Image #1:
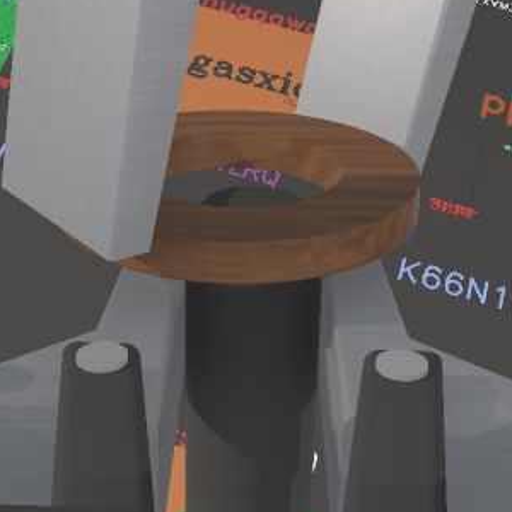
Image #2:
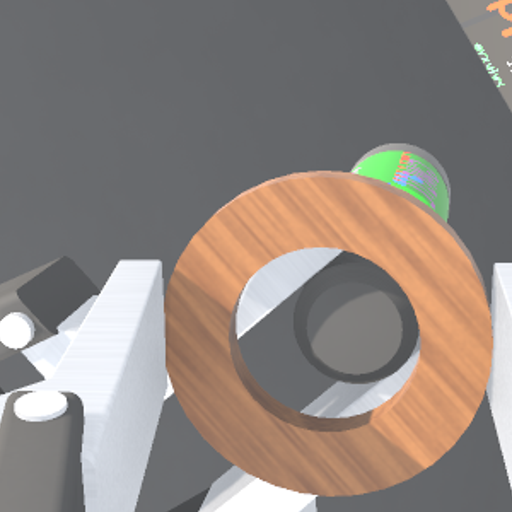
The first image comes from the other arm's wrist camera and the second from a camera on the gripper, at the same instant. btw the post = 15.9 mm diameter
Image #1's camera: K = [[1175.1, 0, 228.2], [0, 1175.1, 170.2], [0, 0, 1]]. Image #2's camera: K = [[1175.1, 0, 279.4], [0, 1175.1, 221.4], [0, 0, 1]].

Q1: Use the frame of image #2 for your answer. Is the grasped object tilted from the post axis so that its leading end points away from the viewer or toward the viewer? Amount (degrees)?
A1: 0 deg
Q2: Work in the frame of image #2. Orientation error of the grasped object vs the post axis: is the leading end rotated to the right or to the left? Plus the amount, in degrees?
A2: 0 deg
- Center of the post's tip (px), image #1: (255, 205)
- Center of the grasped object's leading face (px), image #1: (236, 204)
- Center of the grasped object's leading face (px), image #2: (328, 329)
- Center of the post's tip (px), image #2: (354, 328)
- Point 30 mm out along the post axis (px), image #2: (324, 418)
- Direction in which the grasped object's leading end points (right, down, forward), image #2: [0.16, -0.21, 0.96]
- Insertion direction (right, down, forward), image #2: [0.16, -0.21, 0.96]
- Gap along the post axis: 1 mm
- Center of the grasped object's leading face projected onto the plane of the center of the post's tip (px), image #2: (328, 327)
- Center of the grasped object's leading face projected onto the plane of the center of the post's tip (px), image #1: (236, 212)
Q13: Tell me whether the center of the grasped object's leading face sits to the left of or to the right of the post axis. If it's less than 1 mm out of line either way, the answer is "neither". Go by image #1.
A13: Left
